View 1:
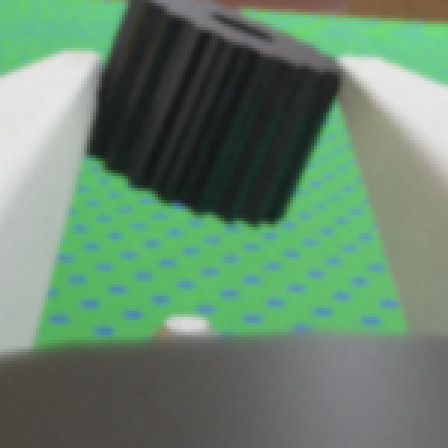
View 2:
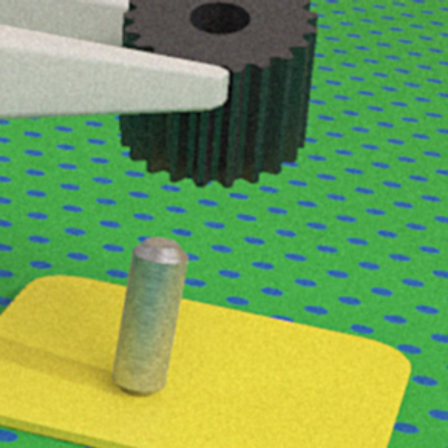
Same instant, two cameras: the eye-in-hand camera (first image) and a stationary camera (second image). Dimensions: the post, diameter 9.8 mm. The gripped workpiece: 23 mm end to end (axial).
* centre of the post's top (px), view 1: (186, 323)
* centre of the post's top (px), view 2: (162, 243)
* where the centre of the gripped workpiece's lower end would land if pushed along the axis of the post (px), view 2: (191, 246)

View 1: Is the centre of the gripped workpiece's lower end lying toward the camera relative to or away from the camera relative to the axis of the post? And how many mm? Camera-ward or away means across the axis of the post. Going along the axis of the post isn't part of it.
5 mm away

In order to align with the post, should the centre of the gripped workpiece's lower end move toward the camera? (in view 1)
yes
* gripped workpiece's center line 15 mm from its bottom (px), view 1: (220, 79)
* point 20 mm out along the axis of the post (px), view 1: (189, 188)
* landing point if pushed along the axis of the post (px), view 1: (177, 310)
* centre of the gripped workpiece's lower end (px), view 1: (180, 175)
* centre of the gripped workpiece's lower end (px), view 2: (211, 133)
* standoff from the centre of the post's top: 21 mm
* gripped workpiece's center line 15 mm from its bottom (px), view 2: (217, 58)

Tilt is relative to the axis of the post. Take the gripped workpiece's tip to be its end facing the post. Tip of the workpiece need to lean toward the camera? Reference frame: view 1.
Yes

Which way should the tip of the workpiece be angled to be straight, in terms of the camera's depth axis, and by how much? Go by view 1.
Toward the camera, 2°

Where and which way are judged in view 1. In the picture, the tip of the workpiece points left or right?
left

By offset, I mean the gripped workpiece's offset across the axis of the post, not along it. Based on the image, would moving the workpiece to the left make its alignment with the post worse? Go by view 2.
No

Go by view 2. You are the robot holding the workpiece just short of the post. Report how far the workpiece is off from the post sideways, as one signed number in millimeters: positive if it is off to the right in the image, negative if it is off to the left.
+5 mm
